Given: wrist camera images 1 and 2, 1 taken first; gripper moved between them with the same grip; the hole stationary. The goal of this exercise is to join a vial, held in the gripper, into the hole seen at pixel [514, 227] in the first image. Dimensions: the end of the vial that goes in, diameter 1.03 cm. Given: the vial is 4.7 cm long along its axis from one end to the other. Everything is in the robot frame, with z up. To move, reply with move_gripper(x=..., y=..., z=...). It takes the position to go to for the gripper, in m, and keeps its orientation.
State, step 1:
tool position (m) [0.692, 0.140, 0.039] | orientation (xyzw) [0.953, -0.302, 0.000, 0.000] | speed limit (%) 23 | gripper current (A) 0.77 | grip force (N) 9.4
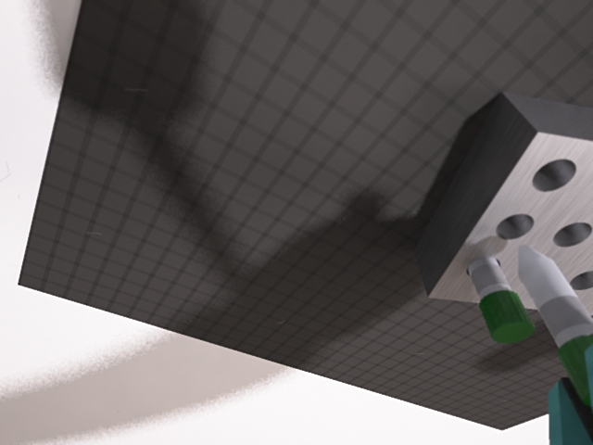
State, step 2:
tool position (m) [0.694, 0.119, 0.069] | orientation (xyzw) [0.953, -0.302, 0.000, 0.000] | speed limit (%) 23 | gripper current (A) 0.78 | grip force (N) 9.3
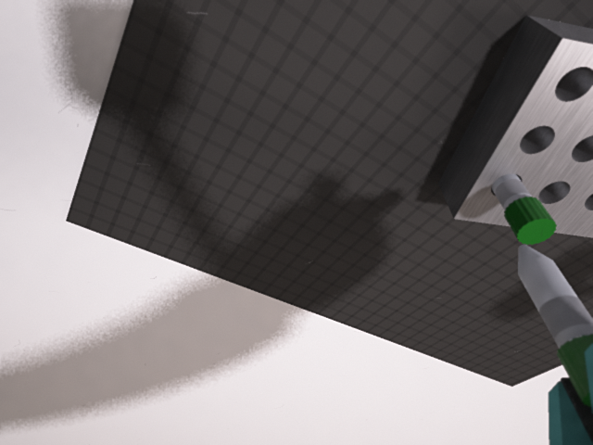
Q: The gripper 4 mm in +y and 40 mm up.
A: move_gripper(x=0.694, y=0.123, z=0.109)

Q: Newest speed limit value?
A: 23%
